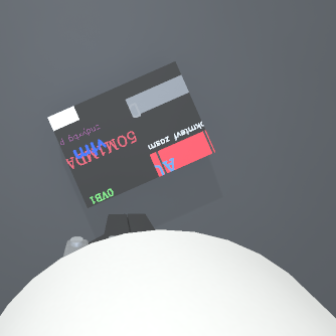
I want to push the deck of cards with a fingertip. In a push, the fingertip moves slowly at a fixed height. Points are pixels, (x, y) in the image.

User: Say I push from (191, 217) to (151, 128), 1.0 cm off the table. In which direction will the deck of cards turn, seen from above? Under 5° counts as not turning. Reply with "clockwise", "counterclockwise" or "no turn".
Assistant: counterclockwise

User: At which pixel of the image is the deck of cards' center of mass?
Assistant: (130, 132)

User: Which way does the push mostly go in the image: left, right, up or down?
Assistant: up
